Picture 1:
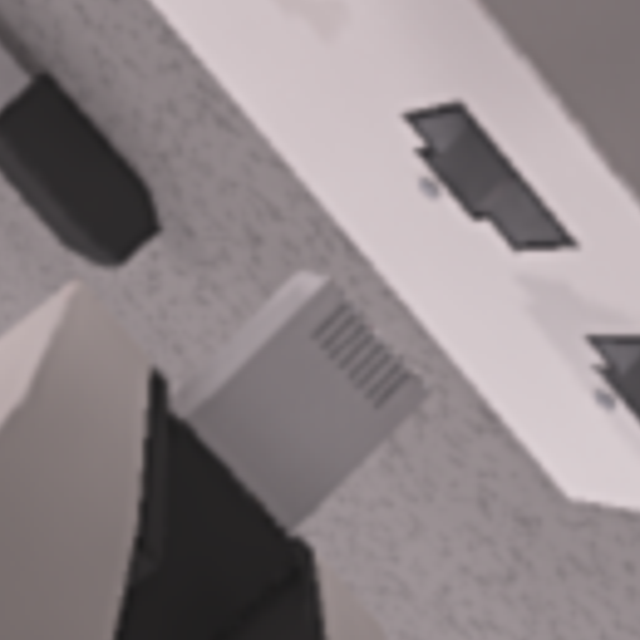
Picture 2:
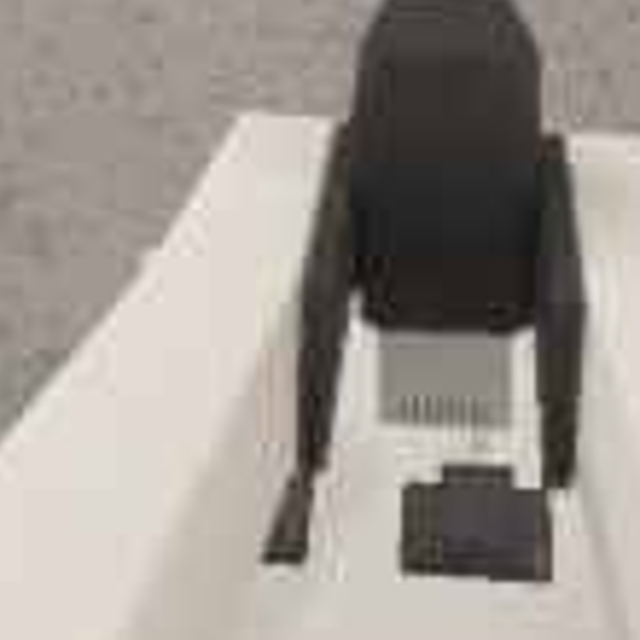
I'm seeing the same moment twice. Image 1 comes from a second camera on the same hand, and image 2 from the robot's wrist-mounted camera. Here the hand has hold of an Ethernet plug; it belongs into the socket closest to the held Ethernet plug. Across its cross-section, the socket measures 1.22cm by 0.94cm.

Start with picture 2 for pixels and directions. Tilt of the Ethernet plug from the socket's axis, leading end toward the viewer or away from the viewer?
Toward
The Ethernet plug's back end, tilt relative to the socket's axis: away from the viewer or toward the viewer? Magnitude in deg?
9.2° away
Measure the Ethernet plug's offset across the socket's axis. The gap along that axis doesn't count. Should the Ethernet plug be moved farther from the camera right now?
No
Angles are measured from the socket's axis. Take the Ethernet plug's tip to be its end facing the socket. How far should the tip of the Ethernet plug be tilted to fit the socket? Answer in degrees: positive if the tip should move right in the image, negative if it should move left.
-2.2°
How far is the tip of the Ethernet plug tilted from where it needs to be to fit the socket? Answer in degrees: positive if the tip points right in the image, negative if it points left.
+2.2°
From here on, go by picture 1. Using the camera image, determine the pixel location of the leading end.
(366,329)
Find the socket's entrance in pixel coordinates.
(488,178)
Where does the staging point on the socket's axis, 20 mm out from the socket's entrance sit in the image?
(305,367)
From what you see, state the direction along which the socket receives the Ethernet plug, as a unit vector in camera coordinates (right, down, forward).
[0.71, -0.65, 0.27]
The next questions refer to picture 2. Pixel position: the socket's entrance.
(475,531)
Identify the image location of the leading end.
(445,399)
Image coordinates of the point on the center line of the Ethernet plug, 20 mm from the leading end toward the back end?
(446,239)
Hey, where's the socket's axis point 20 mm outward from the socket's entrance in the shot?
(485,420)
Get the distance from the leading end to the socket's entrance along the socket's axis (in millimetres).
12.5
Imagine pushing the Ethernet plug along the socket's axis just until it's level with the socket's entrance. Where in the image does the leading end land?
(442,467)
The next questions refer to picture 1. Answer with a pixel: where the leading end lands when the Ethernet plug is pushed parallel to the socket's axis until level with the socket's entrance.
(474,217)
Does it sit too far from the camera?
Yes.
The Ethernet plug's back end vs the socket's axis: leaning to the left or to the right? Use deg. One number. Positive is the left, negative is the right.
1.2
